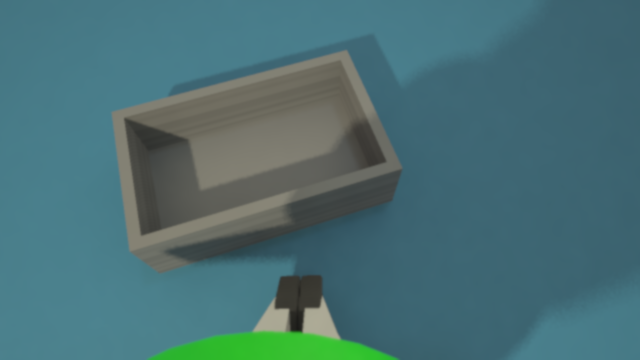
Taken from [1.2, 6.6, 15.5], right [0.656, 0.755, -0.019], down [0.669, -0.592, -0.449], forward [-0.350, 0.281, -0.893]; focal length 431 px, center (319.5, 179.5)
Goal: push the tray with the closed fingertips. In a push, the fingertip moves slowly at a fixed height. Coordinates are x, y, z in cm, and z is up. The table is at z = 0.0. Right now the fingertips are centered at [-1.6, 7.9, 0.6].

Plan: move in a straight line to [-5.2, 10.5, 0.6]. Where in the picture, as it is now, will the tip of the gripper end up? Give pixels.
[292, 183]

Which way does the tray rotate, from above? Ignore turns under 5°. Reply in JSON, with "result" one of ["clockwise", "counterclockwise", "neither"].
{"result": "counterclockwise"}

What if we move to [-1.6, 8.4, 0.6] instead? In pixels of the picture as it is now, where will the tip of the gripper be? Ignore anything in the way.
[312, 288]

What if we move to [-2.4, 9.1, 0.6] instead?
[313, 258]
